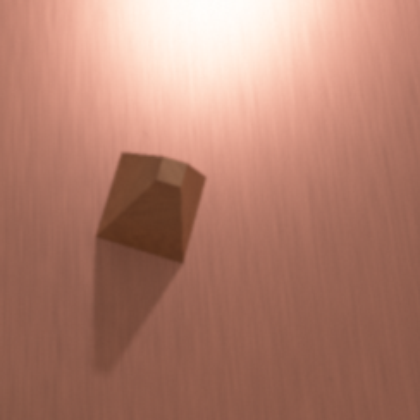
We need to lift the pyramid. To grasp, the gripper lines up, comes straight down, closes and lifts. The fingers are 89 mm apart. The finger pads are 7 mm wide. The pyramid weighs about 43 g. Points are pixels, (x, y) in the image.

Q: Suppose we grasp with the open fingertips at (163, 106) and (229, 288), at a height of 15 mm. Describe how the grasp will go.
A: It slips out as the fingers close.
